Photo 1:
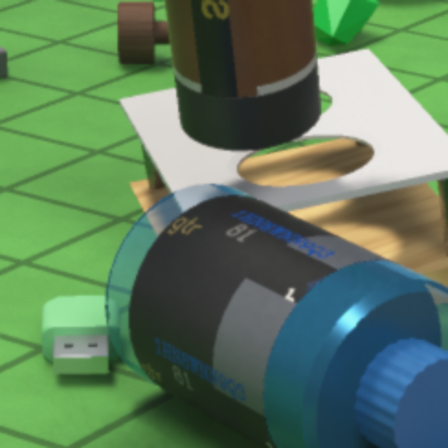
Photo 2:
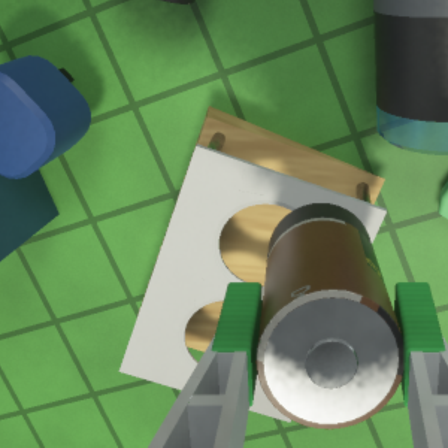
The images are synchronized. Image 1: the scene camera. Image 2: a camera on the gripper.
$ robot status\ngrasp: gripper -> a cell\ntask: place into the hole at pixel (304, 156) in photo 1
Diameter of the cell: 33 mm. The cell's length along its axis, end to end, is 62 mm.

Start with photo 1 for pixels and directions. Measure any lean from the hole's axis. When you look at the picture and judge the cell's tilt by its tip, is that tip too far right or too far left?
The tip is too far left.
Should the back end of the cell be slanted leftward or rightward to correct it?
It should be slanted leftward.
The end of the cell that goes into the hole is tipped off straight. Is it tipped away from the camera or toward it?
away
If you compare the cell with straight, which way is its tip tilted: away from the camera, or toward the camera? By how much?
Away from the camera, 10 degrees
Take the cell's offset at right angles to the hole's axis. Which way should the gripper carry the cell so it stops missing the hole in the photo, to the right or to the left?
It should carry it to the right.
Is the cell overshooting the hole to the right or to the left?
left
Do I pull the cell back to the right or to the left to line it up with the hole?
right
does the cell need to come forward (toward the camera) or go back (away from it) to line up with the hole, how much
back, 18.4 mm
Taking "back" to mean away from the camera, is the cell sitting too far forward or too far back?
too far forward
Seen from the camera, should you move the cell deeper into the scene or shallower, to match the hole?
Deeper
